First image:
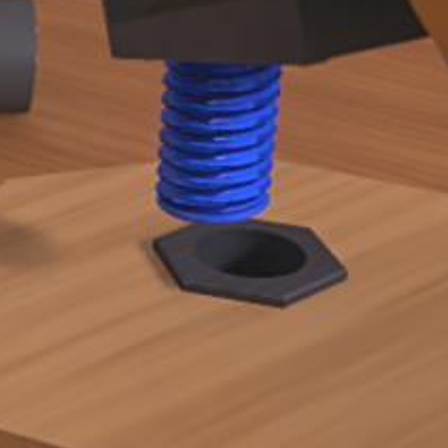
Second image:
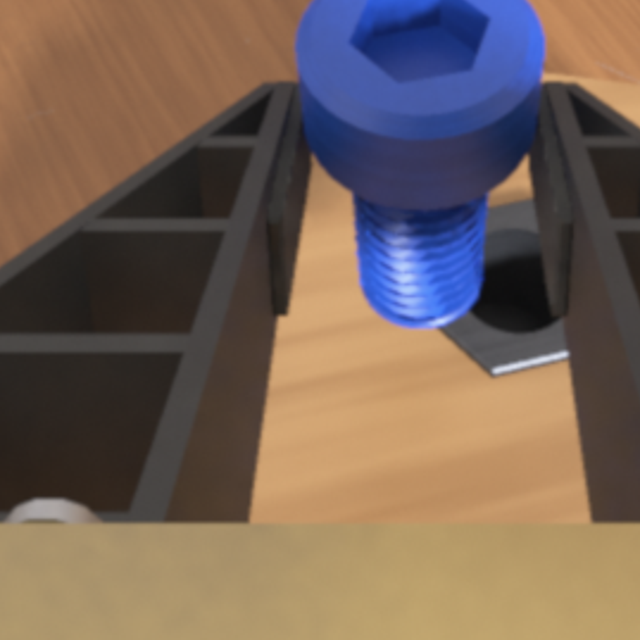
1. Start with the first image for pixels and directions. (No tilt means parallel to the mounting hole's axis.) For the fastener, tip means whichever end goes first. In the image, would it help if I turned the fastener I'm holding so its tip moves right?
No
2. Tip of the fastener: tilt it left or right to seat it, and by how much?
Left by 3.7°
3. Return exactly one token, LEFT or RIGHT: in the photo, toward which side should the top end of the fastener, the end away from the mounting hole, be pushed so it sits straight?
RIGHT
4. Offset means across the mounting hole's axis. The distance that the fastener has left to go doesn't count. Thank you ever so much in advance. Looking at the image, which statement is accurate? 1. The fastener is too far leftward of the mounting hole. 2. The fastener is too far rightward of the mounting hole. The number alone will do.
1
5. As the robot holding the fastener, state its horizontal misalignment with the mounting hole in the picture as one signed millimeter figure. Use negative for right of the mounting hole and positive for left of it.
+6.5 mm
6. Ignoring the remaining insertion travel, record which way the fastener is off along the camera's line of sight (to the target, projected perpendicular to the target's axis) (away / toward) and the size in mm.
Toward, 14.9 mm
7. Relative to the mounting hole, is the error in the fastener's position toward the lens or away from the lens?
Toward the lens
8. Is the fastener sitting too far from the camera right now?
No
